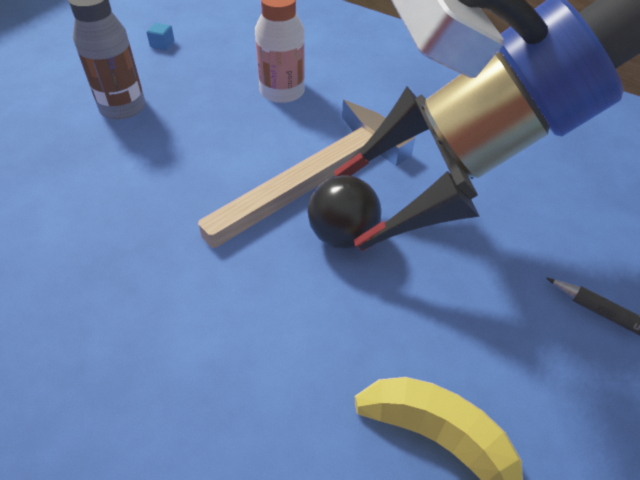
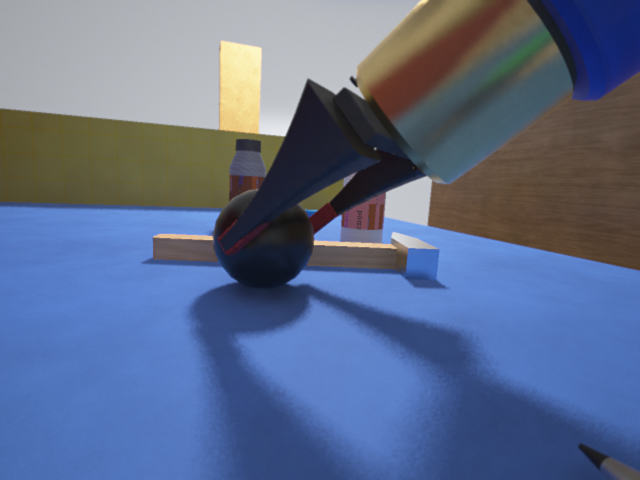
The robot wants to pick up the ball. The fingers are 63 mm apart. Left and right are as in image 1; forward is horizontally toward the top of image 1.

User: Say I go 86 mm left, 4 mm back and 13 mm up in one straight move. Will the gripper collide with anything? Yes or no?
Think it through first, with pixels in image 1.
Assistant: Path of the gripper's tip: (347, 209) to (227, 200)
Height above the table: 27 mm to 40 mm
Nothing is in the way.
Answer: No
